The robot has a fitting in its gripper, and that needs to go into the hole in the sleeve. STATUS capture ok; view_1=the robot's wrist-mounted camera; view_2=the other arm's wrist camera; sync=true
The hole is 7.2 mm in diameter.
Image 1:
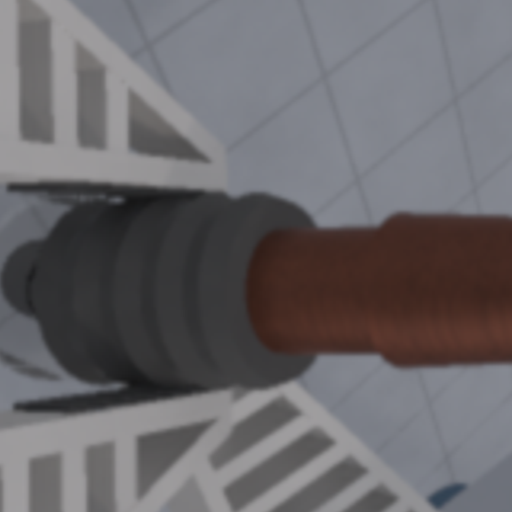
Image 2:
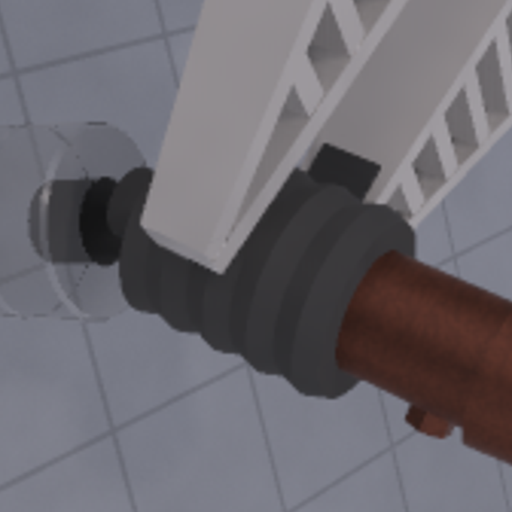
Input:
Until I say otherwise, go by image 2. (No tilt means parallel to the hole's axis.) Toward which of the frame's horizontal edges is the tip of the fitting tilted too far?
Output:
Toward the top edge
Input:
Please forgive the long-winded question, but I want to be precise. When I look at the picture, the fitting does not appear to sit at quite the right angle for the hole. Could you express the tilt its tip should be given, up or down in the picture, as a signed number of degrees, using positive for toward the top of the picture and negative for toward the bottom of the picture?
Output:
-21°
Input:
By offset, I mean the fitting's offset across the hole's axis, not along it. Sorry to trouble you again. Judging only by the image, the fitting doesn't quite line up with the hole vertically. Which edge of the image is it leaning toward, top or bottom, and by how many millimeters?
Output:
Top, 2 mm
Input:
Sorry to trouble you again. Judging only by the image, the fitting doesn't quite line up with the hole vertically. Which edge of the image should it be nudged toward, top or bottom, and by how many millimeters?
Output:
Bottom, 2 mm
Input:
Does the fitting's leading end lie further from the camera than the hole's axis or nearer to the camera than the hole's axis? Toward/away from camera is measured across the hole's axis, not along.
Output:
further
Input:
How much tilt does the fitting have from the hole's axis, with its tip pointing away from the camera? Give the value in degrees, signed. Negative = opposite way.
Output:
0
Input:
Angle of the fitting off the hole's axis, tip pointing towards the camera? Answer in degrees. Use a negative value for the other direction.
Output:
0
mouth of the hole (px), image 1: (67, 287)
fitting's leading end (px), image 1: (56, 292)
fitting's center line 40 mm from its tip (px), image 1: (474, 289)
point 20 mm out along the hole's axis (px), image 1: (192, 328)
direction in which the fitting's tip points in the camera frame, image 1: [-0.92, 0.01, 0.39]
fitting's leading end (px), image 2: (130, 200)
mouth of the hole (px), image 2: (106, 221)
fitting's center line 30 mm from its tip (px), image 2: (449, 347)
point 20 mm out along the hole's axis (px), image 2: (323, 223)
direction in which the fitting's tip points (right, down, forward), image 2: [-0.84, -0.36, 0.41]
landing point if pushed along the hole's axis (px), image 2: (111, 200)
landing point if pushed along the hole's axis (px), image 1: (46, 289)
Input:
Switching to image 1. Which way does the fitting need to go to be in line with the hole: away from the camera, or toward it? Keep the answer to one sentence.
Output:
It needs to go away from the camera.
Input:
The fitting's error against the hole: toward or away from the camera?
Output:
Toward
